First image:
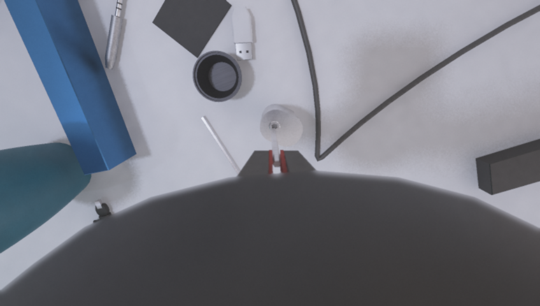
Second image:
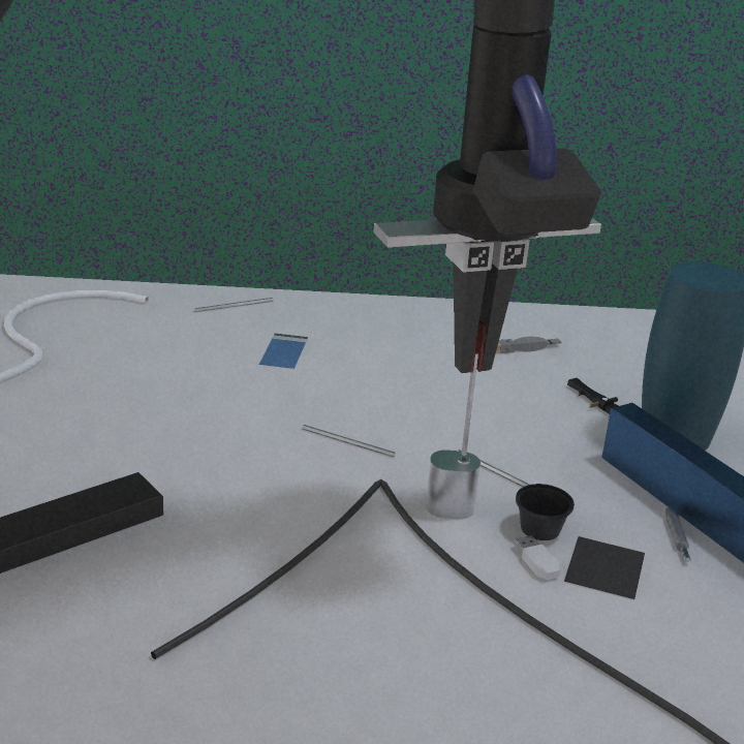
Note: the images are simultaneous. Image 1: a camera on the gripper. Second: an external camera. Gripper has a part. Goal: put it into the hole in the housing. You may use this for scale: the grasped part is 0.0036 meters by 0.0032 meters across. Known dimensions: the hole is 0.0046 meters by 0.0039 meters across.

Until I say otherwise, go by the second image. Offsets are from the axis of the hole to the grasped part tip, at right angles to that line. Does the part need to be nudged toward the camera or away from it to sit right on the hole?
Toward it
